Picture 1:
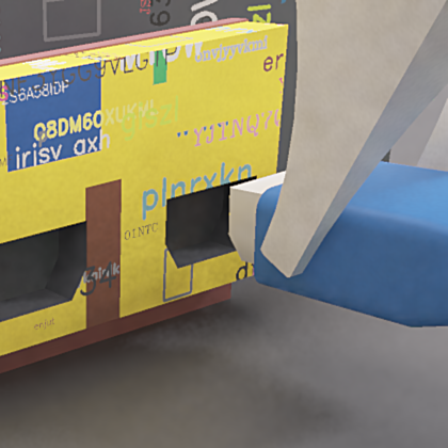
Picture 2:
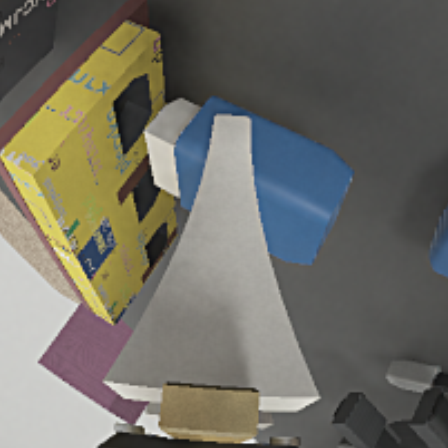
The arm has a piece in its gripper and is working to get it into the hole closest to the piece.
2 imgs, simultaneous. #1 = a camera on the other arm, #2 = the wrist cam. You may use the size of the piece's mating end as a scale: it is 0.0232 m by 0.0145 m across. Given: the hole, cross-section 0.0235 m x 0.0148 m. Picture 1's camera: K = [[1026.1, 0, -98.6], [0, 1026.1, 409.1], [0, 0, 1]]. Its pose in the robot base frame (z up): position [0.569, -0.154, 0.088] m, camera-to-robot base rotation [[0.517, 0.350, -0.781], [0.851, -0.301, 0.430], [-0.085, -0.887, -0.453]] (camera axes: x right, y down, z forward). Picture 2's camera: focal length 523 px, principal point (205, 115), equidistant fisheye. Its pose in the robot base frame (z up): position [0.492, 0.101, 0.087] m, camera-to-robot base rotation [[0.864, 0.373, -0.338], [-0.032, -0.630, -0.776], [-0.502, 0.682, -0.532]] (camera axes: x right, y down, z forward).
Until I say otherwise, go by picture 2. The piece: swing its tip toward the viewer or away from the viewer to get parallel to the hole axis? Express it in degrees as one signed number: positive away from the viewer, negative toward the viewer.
-2
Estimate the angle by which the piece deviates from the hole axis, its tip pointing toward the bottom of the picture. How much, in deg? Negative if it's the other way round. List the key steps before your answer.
Tip at (166, 138)
30 mm back along its center line: (274, 192)
If it were straight, that would be at (276, 191)
The difference has a component of 1.5 px toward the bottom of the picture
At about 4.35 px/mm, that's 1.5 / 4.35 = 0.3 mm
Its rear end leans asin(0.3 / 30) = 1° that way, so its tip points toward the top of the picture
Answer: -1
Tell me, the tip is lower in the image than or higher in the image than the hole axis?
lower
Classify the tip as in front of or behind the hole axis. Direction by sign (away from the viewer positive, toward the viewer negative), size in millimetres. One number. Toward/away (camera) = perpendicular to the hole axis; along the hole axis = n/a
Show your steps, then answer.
Picture 2: tip at (166, 138), hole at (134, 112)
Picture 1: tip at (273, 212), hole at (210, 223)
Let g be the gap along the axis, d the offset away from picture 2's camera, and s the offset downward in picture 2
s ≈ 2.5 mm
In picture 2 it looks 9.7 mm out along the axis: 0.91 g + 0.42 d = 9.7
In picture 1 it looks -5.2 mm across the axis (down is positive): 0.81 d - 0.58 s = -5.2
Solving: g = 12.8 mm, d = -4.6 mm
Answer: -4.6
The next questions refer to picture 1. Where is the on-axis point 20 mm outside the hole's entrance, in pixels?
(290, 247)
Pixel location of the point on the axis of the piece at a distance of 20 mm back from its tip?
(365, 232)
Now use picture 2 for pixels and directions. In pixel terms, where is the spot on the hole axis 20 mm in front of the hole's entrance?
(200, 143)
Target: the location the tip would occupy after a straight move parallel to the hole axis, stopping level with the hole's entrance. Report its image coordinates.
(123, 117)
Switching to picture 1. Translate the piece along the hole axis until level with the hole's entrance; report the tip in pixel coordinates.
(222, 198)
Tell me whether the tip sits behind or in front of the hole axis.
behind
